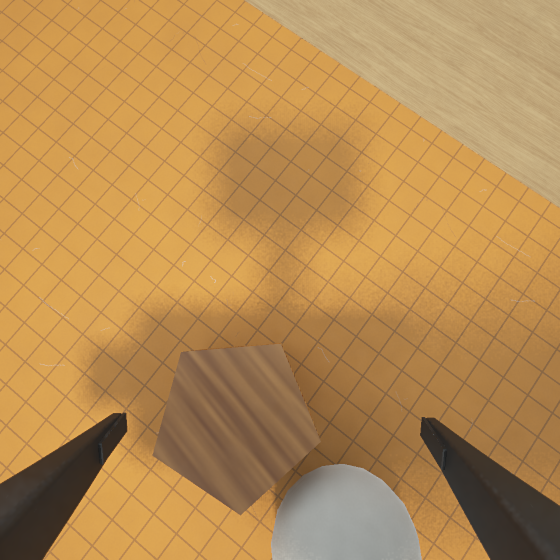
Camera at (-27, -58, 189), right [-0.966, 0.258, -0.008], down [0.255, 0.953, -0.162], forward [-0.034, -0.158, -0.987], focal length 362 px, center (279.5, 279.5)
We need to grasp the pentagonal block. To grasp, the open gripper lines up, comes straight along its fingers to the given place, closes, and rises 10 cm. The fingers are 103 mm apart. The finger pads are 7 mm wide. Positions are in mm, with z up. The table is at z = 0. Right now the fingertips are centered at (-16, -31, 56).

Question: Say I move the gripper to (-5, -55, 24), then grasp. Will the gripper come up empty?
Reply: No.

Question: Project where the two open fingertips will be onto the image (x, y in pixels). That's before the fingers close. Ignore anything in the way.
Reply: (123, 355) and (352, 358)

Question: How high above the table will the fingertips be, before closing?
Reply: 24 mm
